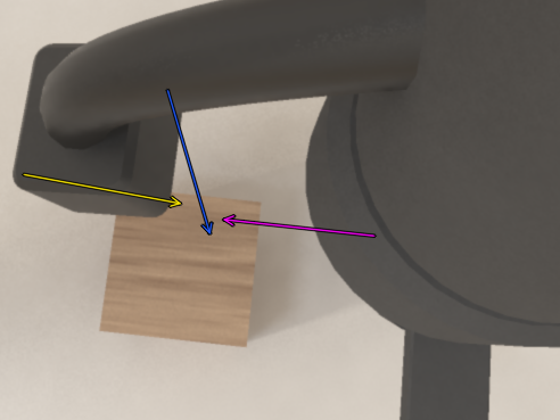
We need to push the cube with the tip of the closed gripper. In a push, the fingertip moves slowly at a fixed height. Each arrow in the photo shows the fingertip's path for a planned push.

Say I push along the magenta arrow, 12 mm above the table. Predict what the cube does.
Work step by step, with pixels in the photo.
The push goes from (374, 235) to (224, 219).
In the photo, it goes mostly left.
The center of mass is at (185, 271).
The push's line passes above the center of mass.
Pushing left, above the center of mass, turns it counterclockwise.
Answer: It slides, and turns counterclockwise by about 15° (seen from above).
